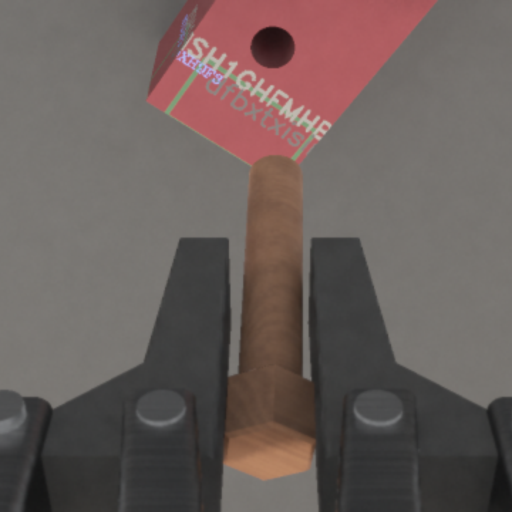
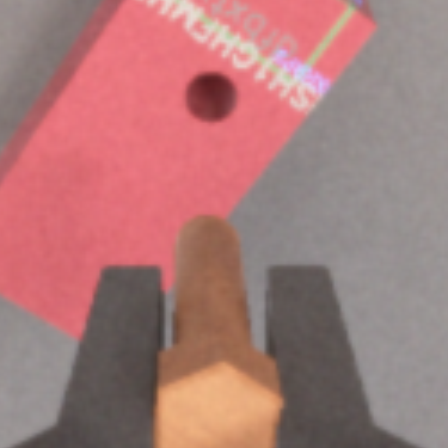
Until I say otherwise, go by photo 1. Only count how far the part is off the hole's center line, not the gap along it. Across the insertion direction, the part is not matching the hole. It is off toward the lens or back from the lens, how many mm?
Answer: Toward the lens, 1 mm.
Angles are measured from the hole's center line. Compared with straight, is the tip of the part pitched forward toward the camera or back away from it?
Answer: The tip is pitched forward toward the camera.
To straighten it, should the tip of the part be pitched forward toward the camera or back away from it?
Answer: The tip should be pitched back away from the camera.
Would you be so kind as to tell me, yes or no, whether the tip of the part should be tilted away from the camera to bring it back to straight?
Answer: Yes
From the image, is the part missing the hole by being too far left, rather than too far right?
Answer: No
